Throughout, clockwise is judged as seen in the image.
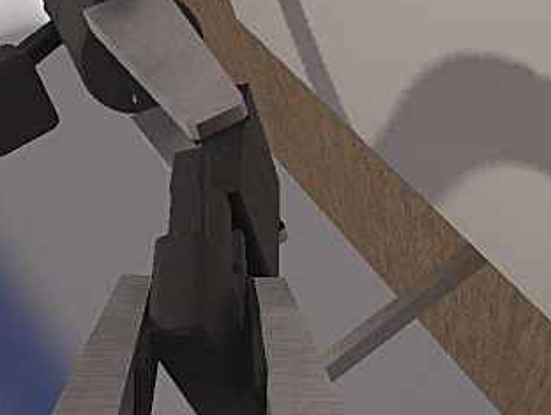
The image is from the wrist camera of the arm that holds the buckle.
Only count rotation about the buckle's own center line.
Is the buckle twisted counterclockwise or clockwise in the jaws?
counterclockwise
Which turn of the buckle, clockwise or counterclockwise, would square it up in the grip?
clockwise
